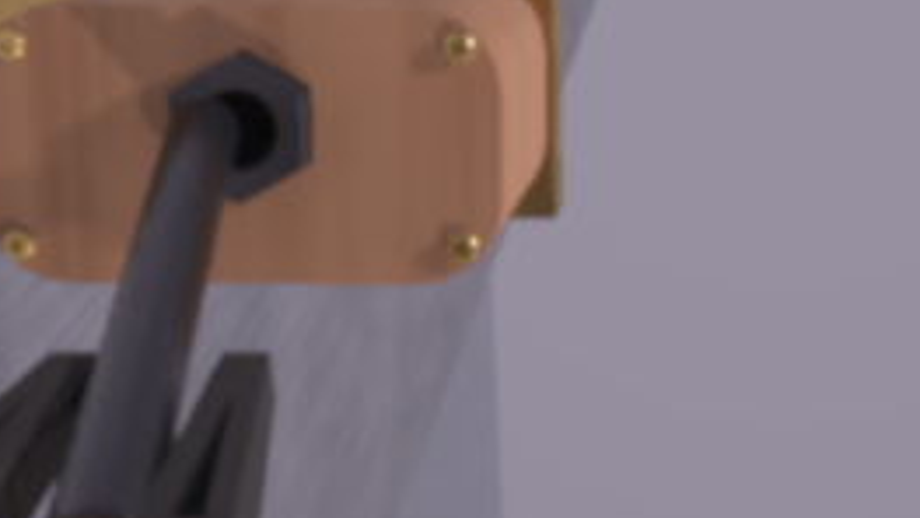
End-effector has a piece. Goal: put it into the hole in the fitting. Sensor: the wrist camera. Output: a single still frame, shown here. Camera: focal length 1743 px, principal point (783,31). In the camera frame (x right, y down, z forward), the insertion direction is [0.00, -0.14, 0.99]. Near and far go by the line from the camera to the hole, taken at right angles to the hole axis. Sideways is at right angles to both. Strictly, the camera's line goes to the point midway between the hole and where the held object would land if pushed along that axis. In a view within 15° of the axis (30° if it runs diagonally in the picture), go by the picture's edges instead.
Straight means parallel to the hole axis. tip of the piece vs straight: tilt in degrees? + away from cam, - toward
+4°
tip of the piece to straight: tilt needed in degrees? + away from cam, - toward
-4°
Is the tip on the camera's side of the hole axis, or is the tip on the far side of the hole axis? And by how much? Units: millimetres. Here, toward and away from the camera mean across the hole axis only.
Far side, 3.2 mm
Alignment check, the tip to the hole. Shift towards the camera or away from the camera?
Towards
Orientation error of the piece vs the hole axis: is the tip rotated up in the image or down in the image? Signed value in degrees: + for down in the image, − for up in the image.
-16
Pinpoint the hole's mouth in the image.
(235,130)
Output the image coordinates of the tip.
(203,130)
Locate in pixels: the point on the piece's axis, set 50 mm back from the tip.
(156,312)
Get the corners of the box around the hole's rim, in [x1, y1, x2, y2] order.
[194, 89, 277, 171]
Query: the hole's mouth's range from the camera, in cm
24.3 cm
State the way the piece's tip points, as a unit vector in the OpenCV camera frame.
[-0.21, -0.33, 0.92]
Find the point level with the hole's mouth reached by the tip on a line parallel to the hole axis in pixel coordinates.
(206,128)
